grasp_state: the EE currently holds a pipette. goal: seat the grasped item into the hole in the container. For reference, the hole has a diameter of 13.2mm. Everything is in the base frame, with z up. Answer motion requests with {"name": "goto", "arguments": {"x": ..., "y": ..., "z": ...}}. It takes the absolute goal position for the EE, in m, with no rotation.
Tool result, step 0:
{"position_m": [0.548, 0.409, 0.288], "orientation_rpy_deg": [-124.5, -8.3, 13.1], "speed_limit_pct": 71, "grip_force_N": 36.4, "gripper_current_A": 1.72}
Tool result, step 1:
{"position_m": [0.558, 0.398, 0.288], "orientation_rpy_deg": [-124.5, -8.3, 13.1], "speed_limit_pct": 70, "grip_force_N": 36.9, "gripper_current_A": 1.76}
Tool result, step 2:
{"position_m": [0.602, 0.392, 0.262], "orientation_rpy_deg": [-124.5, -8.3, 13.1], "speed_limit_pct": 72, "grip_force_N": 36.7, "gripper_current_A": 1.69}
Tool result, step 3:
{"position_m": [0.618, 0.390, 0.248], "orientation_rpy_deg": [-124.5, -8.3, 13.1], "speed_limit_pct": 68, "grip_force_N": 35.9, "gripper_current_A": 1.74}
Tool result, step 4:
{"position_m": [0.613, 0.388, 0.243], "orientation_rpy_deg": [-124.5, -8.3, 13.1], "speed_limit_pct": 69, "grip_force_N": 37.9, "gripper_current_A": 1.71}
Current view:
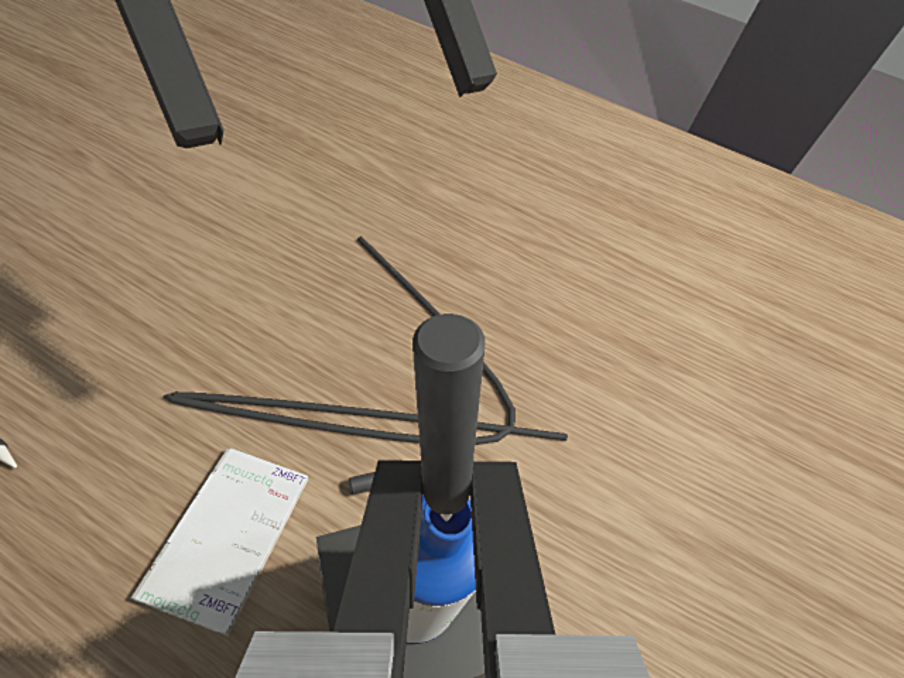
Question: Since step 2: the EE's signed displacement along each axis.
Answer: [0.011, -0.004, -0.019]
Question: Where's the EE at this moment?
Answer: [0.613, 0.388, 0.243]
